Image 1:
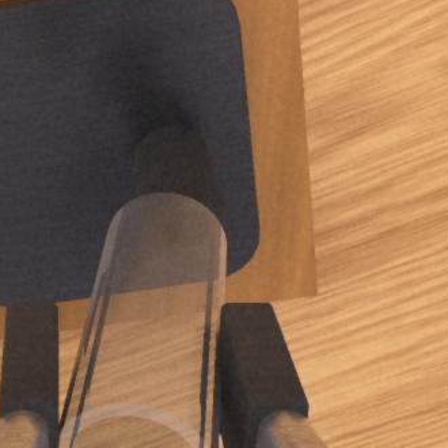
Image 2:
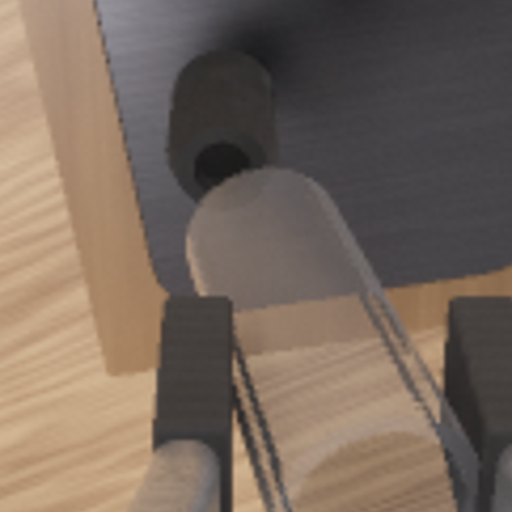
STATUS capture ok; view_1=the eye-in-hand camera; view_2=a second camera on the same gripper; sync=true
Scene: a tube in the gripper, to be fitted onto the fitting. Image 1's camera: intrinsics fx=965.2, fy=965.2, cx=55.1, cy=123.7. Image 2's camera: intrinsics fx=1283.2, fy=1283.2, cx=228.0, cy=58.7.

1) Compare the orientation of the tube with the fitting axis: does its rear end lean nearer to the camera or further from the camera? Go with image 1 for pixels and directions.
Nearer
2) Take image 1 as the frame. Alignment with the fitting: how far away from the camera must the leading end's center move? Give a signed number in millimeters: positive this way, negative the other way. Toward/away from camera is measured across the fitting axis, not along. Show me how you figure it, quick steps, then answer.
Image 1: leading end at [166, 244], fitting at [187, 228]
Image 2: leading end at [263, 238], fitting at [222, 169]
Let g be the gap along the axis, d the offset away from image 1's camera, and s the offset to the right in image 1
s ≈ -4.2 mm
In image 1 it looks 1.8 mm out along the axis: 0.53 g + 0.84 d + 0.02 s = 1.8
In image 2 it looks 8.8 mm out along the axis: 0.42 g - 0.88 d + 0.22 s = 8.8
Solving: g = 12.0 mm, d = -5.3 mm
Answer: 5.3
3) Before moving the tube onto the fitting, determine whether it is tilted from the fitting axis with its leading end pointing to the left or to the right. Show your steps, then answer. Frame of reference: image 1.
Leading end at [166, 244]
30 mm back along its center line: [150, 353]
If it were straight, that would be at [188, 357]
The difference has a component of 36.3 px to the left
At about 7.02 px/mm, that's 36.3 / 7.02 = 5.2 mm
Its rear end leans asin(5.2 / 30) = 10° that way, so its leading end points to the right
Answer: Right
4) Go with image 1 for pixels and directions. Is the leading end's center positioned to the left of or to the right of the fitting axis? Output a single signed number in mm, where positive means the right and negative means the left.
-4.2
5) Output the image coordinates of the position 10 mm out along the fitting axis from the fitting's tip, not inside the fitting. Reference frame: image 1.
[194, 258]
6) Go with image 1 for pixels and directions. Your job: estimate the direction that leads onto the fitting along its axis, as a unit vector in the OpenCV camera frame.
[0.00, -0.43, 0.90]
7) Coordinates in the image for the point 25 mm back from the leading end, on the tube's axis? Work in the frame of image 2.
[309, 344]
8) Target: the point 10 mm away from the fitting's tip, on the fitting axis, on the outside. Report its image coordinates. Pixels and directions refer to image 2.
[222, 201]
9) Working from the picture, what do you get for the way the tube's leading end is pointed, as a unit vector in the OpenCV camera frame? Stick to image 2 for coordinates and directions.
[-0.18, -0.34, 0.92]
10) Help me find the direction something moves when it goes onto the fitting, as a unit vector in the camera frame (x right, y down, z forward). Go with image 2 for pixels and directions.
[0.00, -0.34, 0.94]
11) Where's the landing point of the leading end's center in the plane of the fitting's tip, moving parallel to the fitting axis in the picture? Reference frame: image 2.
[261, 197]
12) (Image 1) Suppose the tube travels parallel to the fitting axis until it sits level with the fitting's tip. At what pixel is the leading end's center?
[159, 208]
